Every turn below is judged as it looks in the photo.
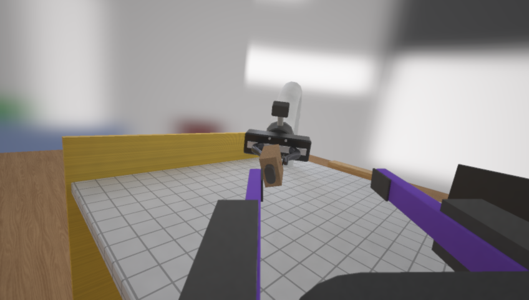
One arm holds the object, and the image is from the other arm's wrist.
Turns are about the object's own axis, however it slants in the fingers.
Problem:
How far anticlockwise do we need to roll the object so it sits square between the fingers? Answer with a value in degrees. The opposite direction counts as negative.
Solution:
-17

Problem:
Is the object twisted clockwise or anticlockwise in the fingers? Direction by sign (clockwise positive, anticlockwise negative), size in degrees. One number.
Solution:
-17
